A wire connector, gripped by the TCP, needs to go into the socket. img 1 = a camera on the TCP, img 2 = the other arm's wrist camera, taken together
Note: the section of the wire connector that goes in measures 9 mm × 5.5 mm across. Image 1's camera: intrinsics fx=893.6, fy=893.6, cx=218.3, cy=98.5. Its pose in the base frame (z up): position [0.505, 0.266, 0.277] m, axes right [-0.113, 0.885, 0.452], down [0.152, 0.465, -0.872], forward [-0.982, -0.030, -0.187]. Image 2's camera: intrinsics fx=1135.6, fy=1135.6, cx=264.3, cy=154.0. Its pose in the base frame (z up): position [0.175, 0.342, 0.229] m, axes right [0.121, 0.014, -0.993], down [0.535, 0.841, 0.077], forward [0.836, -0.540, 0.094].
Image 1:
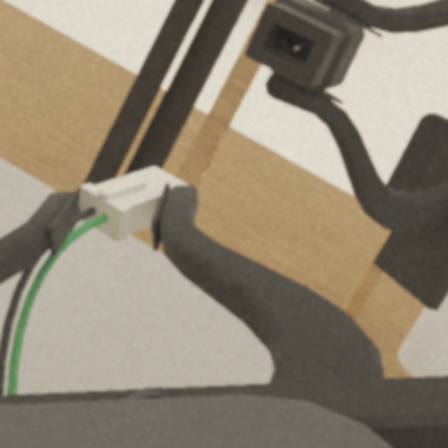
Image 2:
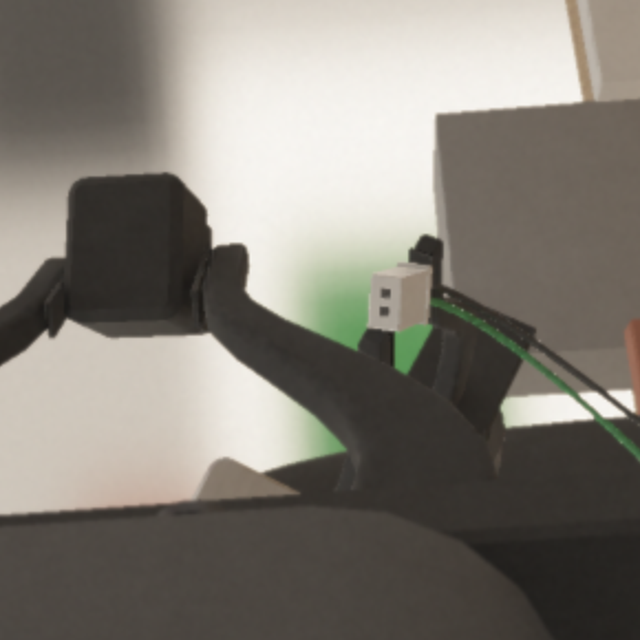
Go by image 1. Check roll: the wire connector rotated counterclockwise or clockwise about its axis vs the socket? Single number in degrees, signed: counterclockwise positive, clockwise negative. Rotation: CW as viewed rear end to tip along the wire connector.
10

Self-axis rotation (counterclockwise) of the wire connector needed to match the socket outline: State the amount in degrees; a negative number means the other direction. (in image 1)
-10

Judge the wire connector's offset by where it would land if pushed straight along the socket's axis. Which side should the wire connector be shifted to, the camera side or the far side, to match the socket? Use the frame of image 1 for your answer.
The camera side, 19.9 mm.

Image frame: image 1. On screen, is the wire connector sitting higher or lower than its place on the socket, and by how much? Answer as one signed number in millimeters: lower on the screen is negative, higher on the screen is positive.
-20.3 mm

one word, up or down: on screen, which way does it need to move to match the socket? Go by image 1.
up

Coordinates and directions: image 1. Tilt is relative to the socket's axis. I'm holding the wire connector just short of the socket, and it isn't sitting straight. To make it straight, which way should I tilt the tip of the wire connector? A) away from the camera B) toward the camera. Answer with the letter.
A

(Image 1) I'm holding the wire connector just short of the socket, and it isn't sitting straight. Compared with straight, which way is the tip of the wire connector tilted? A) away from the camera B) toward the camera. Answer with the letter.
B

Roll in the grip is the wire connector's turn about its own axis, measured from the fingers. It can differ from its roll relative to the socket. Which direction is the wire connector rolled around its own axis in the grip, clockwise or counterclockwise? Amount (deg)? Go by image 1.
16° clockwise
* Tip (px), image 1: (171, 188)
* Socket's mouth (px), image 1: (288, 45)
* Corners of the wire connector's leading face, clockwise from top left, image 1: (156, 165), (191, 184), (187, 212), (152, 192)
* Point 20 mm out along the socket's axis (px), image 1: (256, 48)
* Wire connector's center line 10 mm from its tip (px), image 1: (131, 202)
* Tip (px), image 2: (384, 302)
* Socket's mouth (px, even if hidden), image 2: (170, 280)
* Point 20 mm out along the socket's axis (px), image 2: (203, 304)
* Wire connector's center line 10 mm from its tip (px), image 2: (402, 296)
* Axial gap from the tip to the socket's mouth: 29.9 mm
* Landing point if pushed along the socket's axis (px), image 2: (366, 266)
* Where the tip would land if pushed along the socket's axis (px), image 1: (229, 163)
